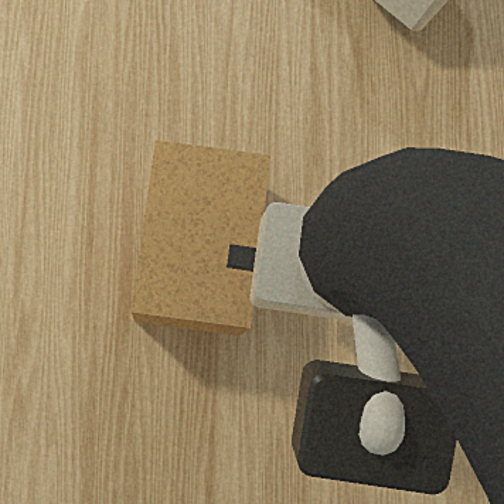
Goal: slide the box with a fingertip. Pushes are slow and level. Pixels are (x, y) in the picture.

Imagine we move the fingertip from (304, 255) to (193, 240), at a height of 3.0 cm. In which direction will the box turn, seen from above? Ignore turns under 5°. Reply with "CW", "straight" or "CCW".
straight
